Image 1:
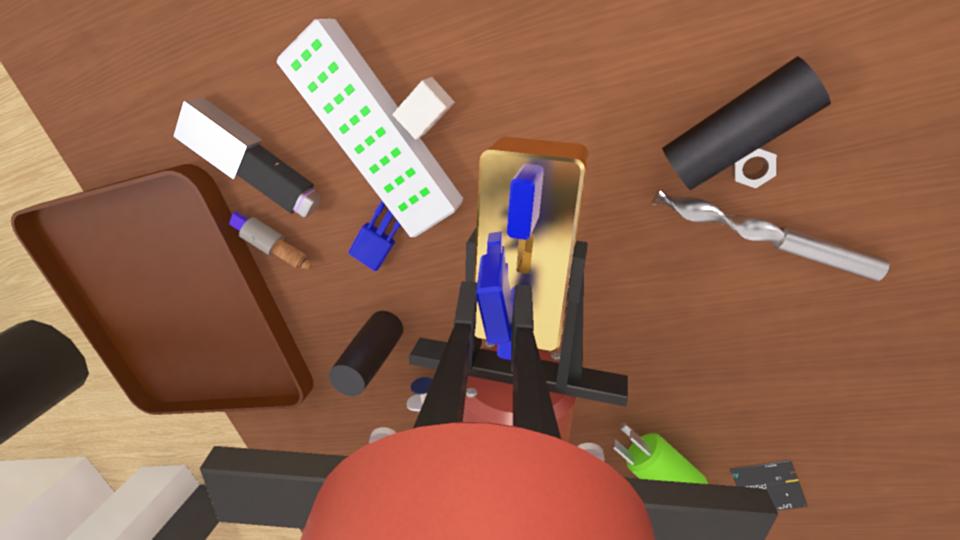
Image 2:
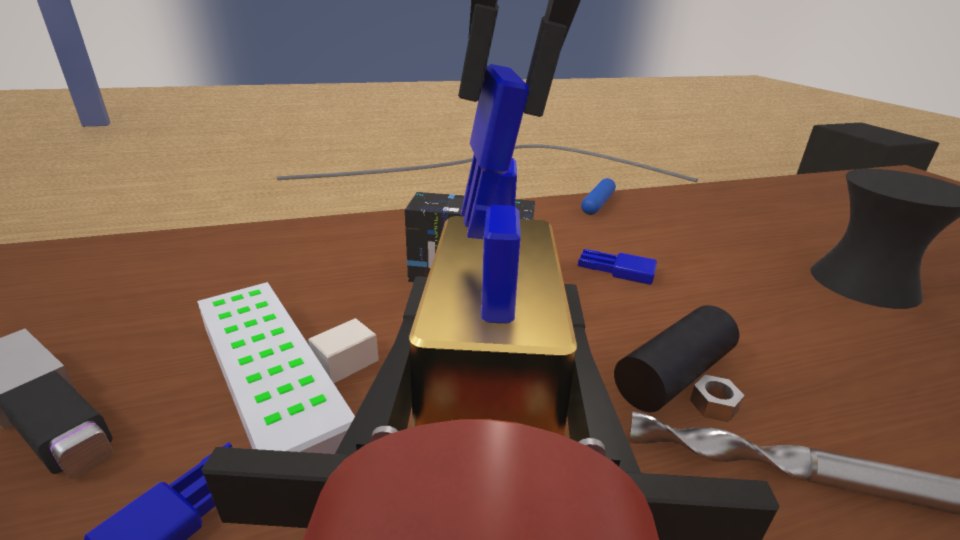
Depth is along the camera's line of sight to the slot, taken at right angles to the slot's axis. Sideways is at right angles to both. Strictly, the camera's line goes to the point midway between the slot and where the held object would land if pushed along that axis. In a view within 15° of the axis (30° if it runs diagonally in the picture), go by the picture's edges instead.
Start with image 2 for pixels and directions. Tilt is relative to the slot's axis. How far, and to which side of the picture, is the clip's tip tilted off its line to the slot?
10° to the left
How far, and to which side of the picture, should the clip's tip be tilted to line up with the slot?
10° to the right
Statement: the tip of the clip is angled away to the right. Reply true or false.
false
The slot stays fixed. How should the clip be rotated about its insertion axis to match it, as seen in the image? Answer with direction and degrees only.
clockwise 13 degrees
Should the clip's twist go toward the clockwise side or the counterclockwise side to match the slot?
clockwise
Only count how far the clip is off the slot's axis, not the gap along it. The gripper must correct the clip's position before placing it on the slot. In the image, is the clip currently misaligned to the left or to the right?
To the left
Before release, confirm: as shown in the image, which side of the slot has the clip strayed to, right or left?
Left
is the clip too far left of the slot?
yes
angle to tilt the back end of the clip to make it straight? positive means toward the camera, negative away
-5°
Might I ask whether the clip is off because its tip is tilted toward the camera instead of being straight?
No
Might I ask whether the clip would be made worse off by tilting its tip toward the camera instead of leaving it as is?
No
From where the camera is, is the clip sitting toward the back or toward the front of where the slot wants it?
back
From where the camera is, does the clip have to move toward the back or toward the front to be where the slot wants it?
front
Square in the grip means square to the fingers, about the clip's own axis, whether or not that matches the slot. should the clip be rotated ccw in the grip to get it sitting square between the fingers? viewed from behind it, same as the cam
no
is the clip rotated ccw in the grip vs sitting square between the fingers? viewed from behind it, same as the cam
yes
